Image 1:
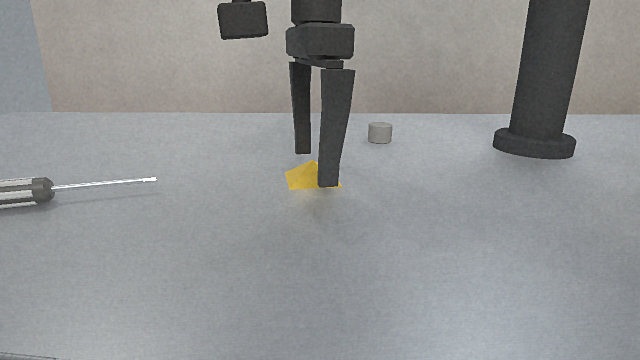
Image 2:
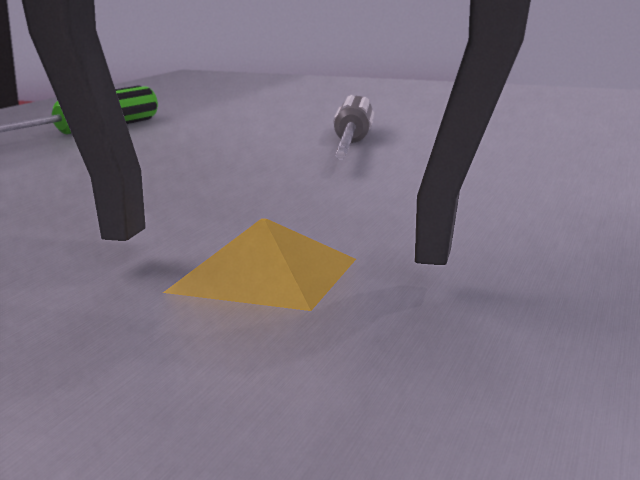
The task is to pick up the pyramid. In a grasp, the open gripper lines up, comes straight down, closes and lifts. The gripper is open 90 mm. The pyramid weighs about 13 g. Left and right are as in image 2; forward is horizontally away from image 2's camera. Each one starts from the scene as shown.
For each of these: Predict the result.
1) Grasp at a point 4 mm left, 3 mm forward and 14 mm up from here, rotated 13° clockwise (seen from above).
The fingers miss it, and close on air.
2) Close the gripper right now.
It slips out of the fingers as they lift.
